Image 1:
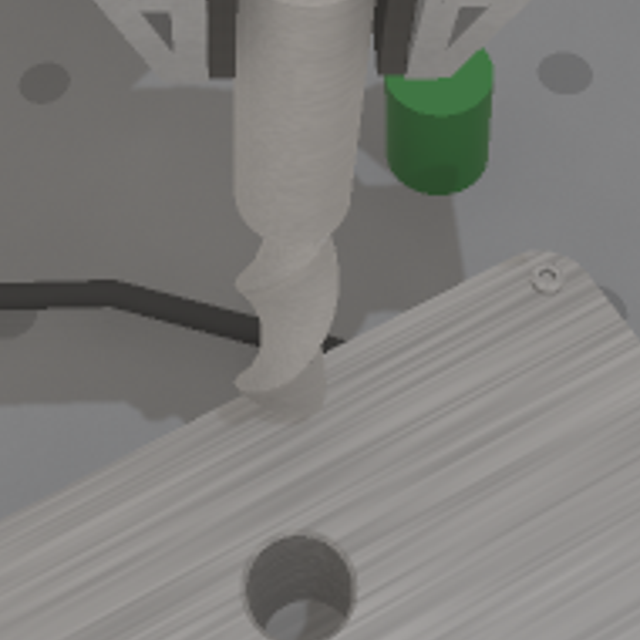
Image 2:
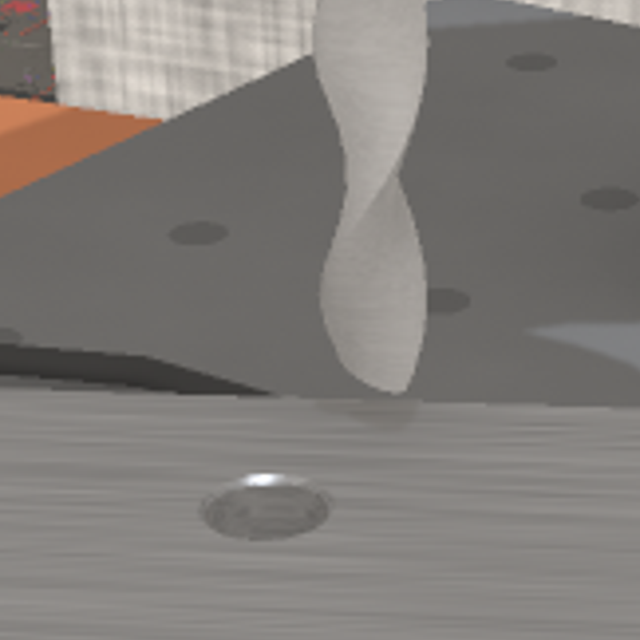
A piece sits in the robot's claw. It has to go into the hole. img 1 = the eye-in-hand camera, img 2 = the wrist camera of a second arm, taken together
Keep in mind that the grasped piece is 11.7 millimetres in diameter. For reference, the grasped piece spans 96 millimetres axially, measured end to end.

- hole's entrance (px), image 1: (298, 586)
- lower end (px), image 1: (279, 392)
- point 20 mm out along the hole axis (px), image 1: (289, 523)
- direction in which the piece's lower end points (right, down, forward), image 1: [0.02, 0.60, 0.80]
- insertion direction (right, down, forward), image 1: [0.10, 0.66, 0.74]
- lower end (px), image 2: (373, 368)
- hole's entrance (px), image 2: (266, 506)
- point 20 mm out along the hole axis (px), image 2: (254, 333)
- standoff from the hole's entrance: 6 mm
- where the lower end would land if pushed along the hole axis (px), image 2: (375, 420)
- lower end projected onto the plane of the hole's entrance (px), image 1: (282, 414)
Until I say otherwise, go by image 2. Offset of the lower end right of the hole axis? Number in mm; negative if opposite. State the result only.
+12
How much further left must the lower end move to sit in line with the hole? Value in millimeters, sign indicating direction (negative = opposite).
+12
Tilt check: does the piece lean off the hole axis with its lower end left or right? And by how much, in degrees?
left, 1°
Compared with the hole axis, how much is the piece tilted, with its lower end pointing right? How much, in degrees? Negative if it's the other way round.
-1
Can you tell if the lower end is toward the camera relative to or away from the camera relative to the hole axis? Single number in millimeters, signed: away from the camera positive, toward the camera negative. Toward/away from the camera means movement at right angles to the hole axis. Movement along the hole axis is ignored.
+19
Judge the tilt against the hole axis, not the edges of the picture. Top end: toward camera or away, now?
toward
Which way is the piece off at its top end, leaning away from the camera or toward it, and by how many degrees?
Toward the camera, 7°
